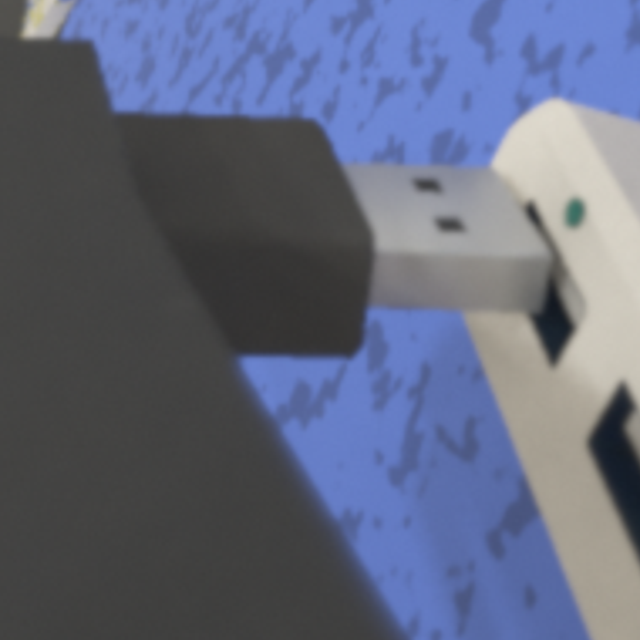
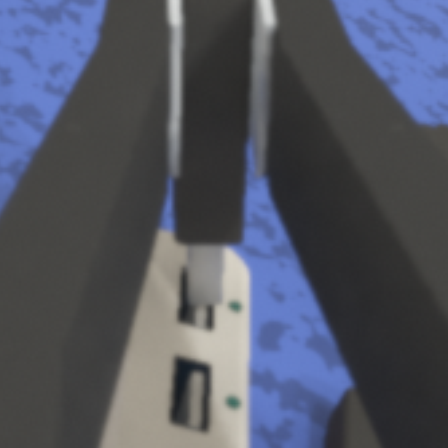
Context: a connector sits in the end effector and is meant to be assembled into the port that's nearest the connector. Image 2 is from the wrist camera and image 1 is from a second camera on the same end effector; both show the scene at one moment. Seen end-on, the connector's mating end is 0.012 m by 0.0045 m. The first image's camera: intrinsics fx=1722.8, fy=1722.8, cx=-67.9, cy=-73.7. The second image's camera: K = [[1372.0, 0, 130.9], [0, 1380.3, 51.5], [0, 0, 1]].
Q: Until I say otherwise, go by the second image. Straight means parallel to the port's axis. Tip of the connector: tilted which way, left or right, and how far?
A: 14° to the right

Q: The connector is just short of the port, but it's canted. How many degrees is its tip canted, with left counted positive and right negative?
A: -14°

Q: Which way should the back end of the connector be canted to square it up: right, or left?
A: It should be canted right.

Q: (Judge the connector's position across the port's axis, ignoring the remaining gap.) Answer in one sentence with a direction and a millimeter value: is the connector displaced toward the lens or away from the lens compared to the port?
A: It is displaced 3.8 mm away from the lens.

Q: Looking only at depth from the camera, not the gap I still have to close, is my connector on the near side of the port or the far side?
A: It's on the far side.

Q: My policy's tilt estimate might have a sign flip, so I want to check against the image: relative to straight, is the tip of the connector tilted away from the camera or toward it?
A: The tip is tilted away from the camera.

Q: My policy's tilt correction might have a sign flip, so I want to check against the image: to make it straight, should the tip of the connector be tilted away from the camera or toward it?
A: The tip should be tilted toward the camera.

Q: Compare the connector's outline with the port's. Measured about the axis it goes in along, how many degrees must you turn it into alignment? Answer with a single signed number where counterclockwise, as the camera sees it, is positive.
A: -5 degrees

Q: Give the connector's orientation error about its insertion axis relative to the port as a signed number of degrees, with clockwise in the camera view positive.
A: -5°

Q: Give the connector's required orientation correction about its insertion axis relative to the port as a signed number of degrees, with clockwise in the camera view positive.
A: 5°
